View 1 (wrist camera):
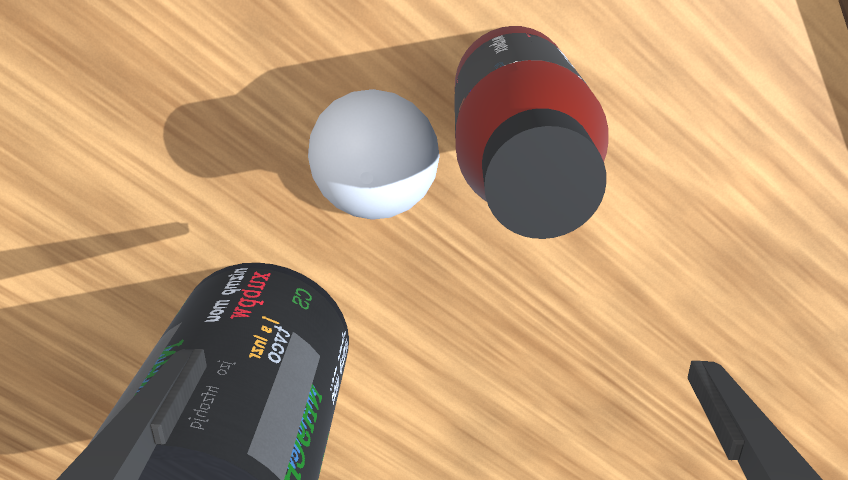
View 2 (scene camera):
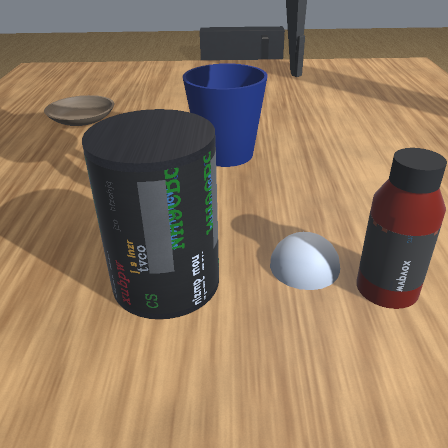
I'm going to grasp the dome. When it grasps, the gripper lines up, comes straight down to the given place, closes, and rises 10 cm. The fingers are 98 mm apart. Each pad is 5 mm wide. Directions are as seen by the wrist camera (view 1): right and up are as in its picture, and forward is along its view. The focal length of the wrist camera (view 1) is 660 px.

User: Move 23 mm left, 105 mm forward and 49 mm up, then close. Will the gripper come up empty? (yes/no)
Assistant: yes

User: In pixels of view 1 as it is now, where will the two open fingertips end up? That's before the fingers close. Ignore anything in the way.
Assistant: [236, 170] and [506, 174]

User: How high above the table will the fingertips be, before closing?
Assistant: 16 mm

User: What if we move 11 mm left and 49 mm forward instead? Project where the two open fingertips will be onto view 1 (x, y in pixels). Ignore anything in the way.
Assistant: [226, 326] and [578, 333]
